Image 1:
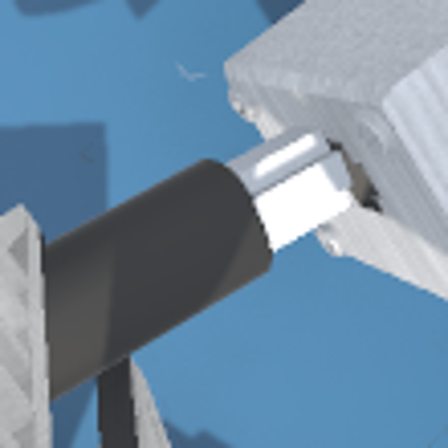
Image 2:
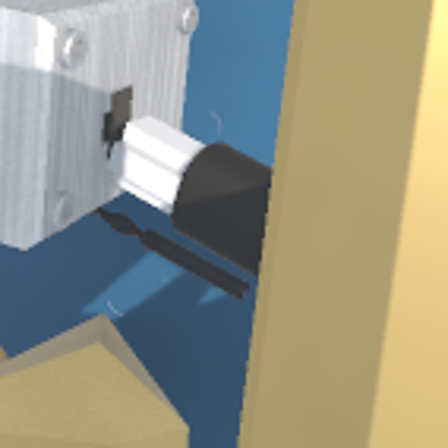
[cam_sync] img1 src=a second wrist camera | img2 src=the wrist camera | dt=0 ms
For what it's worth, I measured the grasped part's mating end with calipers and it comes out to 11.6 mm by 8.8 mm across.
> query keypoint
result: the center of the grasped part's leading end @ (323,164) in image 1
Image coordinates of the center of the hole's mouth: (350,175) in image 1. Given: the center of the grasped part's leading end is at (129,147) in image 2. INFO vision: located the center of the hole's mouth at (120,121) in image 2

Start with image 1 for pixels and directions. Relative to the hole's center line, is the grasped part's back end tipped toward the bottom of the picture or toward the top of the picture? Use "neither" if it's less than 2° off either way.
up
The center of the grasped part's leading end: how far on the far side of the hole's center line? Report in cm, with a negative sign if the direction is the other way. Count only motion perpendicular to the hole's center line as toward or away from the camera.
-0.24
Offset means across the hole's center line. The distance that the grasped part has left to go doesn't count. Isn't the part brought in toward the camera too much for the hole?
Yes
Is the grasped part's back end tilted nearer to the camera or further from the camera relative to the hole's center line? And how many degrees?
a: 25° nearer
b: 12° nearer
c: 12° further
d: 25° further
b
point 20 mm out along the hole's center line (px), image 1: (239,263)
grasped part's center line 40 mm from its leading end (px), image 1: (77,305)
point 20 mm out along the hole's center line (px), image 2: (223,145)
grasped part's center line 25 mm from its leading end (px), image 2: (245,211)
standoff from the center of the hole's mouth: 0.27 cm
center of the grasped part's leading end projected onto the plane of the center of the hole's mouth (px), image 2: (116,144)
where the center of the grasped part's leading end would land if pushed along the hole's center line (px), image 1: (338,152)
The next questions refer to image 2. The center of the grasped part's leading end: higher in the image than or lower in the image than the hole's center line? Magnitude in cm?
lower, 0.41 cm
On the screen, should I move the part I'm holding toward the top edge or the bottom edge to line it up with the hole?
top
